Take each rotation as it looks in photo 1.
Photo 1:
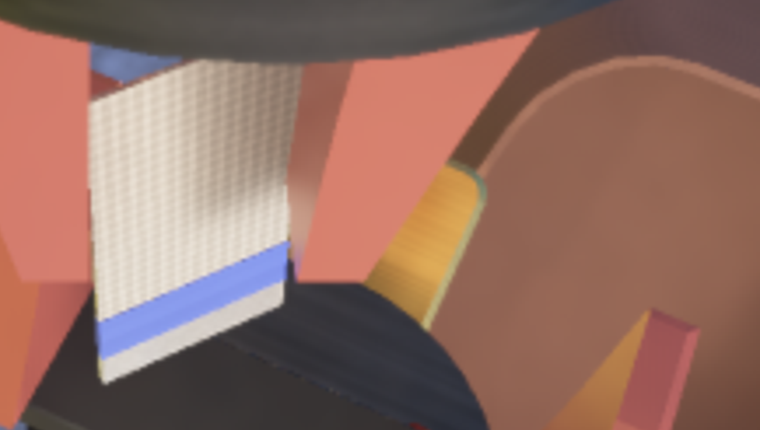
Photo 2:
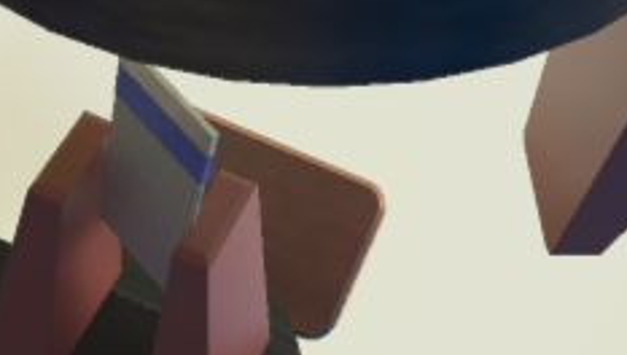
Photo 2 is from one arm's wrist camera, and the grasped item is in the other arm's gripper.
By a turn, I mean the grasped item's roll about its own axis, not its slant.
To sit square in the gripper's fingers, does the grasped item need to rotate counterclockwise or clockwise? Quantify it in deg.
26° clockwise

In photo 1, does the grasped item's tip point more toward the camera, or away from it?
away
